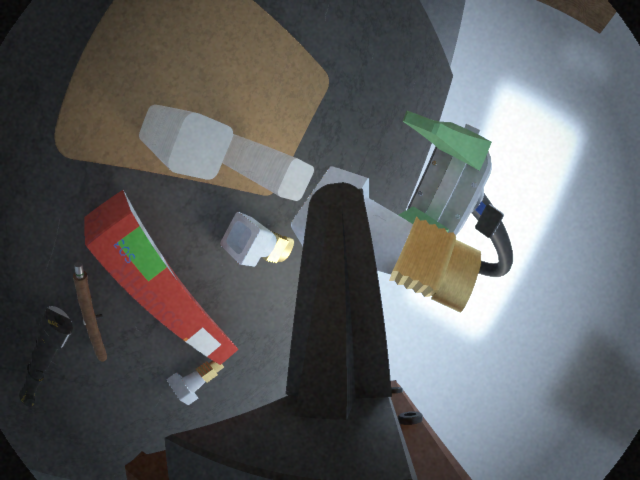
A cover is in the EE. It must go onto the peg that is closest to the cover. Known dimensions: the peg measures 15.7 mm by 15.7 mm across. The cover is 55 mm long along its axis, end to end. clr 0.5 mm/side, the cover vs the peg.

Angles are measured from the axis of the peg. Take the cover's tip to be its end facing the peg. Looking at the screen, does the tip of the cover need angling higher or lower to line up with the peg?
Higher
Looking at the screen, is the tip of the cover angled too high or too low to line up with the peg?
Too low
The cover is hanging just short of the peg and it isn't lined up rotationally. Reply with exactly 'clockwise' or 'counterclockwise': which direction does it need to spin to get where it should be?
counterclockwise
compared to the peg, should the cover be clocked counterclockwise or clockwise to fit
counterclockwise
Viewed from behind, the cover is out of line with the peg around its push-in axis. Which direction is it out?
Clockwise
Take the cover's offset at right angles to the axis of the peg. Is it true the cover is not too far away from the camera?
Yes
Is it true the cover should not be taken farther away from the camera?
No
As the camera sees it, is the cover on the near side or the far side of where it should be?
the near side
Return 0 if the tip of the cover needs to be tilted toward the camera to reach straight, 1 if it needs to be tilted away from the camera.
1
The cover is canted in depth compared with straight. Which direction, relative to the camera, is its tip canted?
Toward the camera
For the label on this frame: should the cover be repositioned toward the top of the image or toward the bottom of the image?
Top
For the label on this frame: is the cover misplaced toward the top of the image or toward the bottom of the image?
Bottom
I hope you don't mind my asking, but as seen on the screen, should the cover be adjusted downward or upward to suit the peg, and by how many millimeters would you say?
Upward, 6.5 mm
